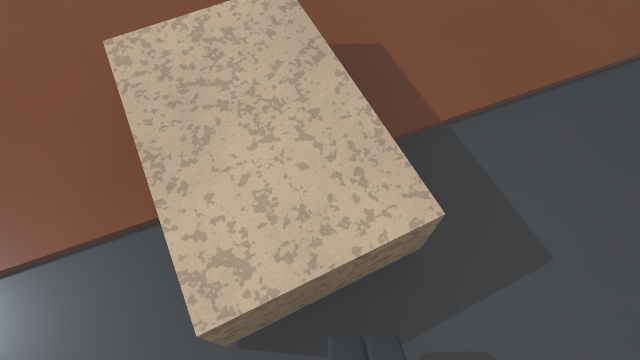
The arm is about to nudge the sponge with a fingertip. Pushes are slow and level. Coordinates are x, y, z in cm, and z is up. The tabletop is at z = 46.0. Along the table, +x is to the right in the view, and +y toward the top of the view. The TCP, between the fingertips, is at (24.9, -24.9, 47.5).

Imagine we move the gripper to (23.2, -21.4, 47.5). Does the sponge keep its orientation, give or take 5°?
Yes
